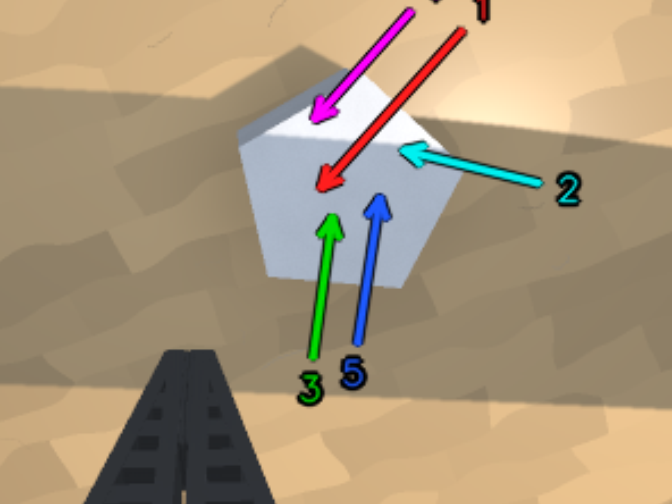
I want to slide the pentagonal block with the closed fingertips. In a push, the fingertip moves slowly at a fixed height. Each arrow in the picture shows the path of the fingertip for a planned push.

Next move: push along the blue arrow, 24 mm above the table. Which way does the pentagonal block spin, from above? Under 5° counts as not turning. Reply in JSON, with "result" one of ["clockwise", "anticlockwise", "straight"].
{"result": "anticlockwise"}
